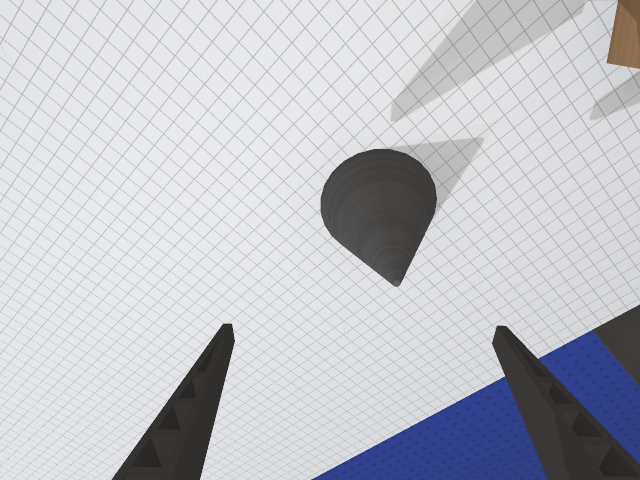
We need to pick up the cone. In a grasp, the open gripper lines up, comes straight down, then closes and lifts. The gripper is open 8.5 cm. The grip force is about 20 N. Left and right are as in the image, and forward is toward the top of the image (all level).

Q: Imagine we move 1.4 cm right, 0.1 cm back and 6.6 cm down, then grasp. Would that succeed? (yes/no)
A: yes

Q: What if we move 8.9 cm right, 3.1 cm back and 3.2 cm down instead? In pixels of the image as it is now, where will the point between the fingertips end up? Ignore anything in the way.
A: (559, 339)

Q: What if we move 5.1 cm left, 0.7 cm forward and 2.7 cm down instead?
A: (225, 266)
